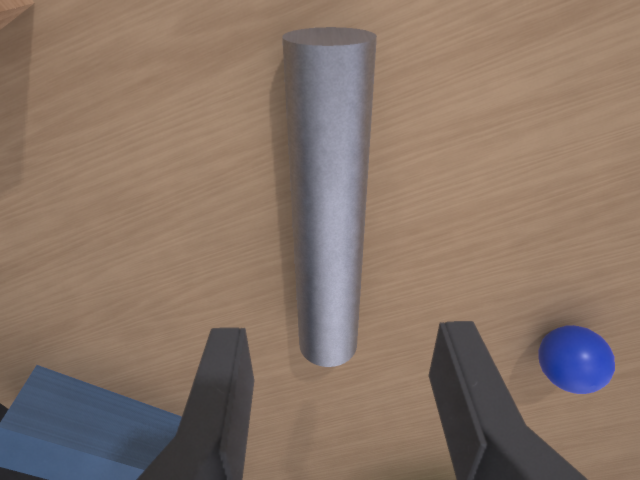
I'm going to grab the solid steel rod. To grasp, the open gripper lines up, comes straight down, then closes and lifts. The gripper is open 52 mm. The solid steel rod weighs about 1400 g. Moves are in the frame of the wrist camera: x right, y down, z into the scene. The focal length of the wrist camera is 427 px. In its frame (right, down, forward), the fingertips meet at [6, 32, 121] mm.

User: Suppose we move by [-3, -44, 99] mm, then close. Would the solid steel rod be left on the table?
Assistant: No

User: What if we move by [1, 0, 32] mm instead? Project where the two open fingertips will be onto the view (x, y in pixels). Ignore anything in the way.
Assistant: [267, 330] and [411, 326]

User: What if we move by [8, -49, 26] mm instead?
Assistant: [285, 191] and [435, 187]

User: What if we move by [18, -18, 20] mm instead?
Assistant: [314, 283] and [470, 279]

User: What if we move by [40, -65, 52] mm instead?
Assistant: [370, 160] and [498, 157]

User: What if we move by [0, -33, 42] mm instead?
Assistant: [268, 238] and [404, 234]

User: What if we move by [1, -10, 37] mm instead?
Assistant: [269, 300] and [409, 296]
